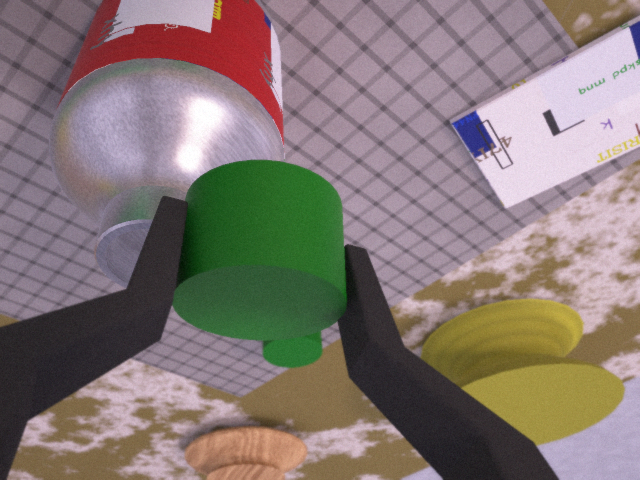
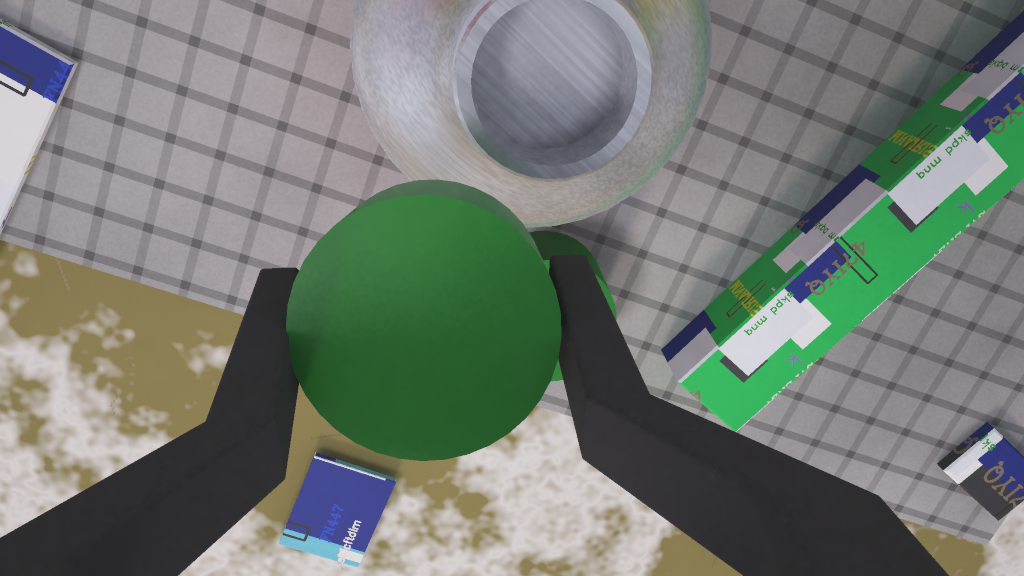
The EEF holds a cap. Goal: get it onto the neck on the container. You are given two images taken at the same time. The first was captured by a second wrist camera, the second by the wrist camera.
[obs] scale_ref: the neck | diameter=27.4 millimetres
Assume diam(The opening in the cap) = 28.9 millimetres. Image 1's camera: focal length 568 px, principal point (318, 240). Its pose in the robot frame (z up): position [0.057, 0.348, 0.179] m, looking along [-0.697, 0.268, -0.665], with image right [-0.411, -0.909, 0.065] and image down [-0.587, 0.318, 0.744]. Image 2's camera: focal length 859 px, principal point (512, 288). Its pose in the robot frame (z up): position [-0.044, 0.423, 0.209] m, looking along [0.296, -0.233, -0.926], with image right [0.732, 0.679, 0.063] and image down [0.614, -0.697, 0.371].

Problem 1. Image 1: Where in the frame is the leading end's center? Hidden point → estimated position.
(264, 209)

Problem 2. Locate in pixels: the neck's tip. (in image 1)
(155, 261)

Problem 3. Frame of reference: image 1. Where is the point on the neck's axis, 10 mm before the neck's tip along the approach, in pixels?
(149, 296)

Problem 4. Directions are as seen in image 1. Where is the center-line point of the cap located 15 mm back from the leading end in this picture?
(261, 273)

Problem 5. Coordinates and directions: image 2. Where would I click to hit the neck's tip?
(554, 83)

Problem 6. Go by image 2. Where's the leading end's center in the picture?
(433, 292)

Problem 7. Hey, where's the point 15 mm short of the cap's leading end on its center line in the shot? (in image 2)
(428, 317)

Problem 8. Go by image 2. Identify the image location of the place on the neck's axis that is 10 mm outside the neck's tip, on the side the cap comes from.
(563, 95)

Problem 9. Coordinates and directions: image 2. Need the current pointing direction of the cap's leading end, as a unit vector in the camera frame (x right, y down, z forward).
[-0.04, -0.20, 0.98]

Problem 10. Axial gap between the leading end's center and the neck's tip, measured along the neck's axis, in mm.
4 mm

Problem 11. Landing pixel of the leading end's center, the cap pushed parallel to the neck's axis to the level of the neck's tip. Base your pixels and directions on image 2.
(434, 282)

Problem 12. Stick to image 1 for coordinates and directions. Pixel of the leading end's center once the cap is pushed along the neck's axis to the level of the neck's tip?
(264, 196)

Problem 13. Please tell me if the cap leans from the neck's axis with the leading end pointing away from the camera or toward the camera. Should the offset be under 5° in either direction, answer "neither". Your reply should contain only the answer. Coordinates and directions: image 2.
away

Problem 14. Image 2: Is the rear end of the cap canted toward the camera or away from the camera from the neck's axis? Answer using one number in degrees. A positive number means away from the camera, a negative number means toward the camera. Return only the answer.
-10

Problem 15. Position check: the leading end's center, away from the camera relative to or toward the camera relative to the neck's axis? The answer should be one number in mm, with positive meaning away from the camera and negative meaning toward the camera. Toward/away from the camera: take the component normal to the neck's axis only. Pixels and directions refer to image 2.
26

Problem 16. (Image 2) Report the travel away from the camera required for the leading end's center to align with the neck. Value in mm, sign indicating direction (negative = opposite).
-26

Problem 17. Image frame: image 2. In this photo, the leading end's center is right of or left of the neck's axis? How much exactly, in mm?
21 mm left

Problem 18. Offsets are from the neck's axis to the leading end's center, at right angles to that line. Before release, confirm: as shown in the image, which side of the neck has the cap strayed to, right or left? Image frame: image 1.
Right
